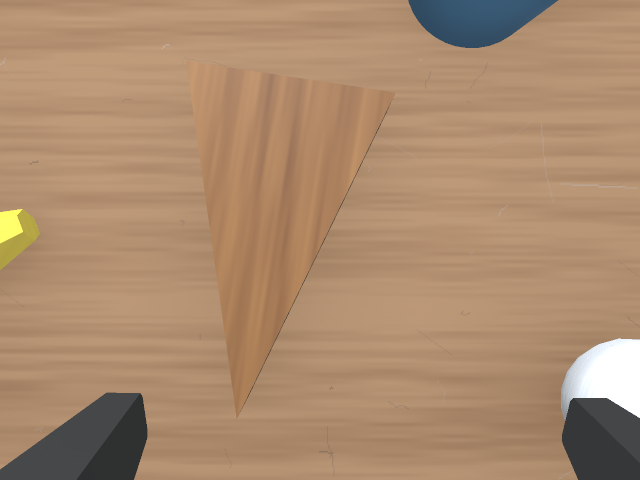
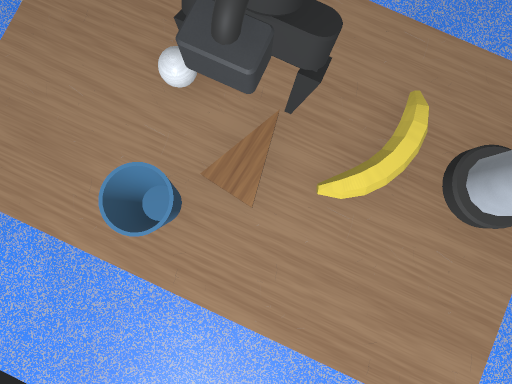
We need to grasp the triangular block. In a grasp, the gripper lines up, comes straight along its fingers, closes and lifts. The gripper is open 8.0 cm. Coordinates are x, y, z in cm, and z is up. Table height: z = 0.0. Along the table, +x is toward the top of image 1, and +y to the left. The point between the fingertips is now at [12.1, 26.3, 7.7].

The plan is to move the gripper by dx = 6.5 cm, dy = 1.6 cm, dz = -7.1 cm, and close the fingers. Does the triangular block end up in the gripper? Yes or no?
Yes

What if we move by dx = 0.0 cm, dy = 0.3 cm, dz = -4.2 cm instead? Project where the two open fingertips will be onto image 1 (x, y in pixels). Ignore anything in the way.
[187, 368] and [482, 371]

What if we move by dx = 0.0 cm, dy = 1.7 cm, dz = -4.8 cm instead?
[144, 364] and [426, 367]
